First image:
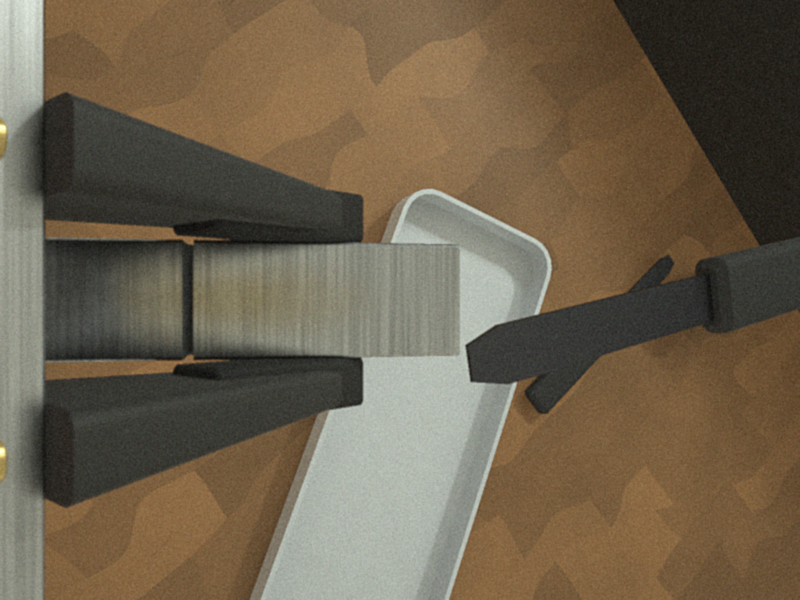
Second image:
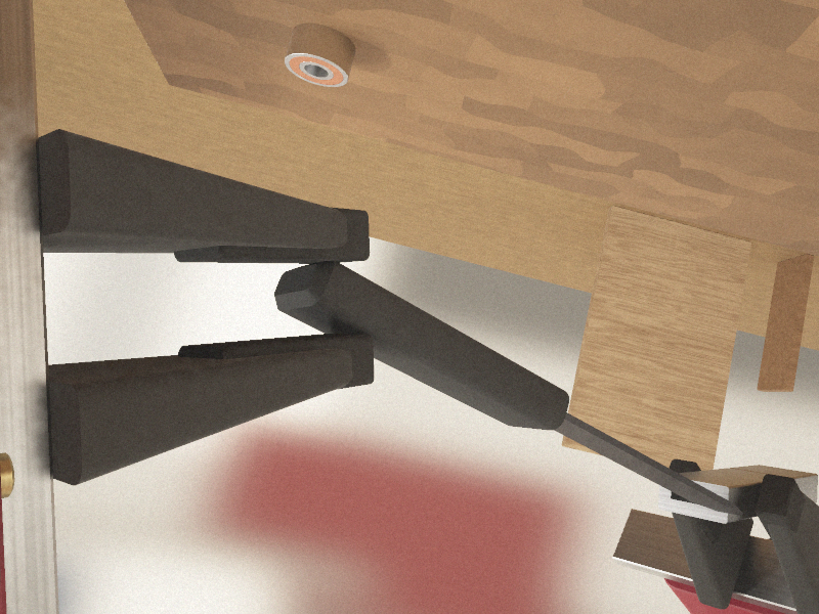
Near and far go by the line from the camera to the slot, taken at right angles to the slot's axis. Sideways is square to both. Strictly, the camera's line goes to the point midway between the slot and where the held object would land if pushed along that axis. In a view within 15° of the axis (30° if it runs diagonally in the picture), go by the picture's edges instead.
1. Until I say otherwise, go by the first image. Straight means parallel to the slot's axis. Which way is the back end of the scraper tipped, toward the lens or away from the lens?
Away from the lens

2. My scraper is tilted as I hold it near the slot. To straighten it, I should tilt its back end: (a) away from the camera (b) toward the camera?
b

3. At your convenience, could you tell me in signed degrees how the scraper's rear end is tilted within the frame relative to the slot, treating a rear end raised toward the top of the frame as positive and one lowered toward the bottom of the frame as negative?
+11°

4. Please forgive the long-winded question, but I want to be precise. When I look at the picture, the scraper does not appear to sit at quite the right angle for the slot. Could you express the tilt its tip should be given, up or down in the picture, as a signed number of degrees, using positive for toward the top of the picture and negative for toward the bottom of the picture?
+11°

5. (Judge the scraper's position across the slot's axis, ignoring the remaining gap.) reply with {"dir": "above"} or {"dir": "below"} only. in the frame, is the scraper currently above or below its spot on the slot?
{"dir": "below"}

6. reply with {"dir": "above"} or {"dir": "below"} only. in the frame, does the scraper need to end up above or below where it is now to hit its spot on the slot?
{"dir": "above"}

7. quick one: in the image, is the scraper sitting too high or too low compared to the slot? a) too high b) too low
b
